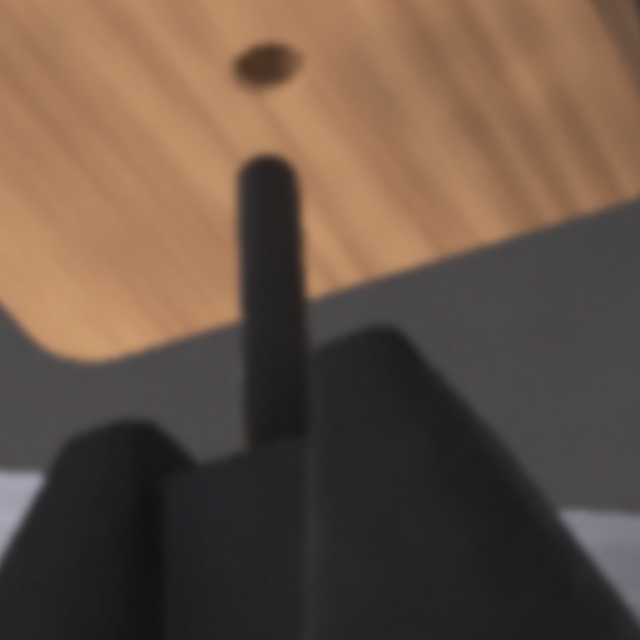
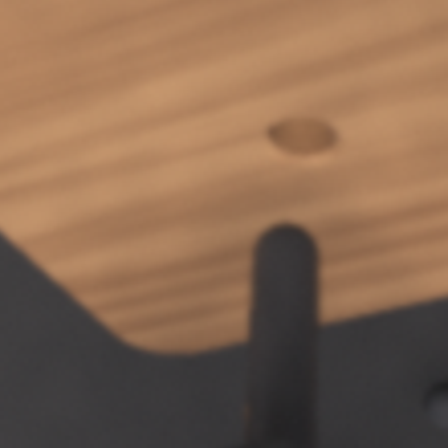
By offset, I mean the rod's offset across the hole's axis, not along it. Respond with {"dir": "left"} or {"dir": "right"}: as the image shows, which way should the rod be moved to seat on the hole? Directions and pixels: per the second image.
{"dir": "right"}

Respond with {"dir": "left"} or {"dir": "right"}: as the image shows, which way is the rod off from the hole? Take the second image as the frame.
{"dir": "left"}
